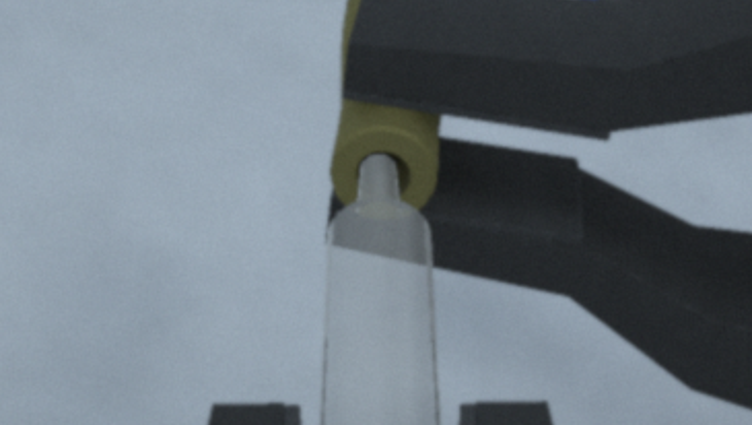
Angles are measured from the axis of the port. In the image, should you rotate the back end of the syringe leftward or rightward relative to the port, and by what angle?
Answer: Leftward, 5°

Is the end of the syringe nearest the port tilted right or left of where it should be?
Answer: left

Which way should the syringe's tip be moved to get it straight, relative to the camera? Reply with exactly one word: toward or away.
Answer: away

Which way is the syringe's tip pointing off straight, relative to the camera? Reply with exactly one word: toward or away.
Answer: toward

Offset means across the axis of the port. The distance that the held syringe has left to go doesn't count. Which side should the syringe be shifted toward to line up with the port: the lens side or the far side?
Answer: the far side

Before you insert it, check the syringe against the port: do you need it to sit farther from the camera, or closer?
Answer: Farther

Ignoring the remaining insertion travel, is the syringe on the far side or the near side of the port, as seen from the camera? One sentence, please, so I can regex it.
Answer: It is on the near side.
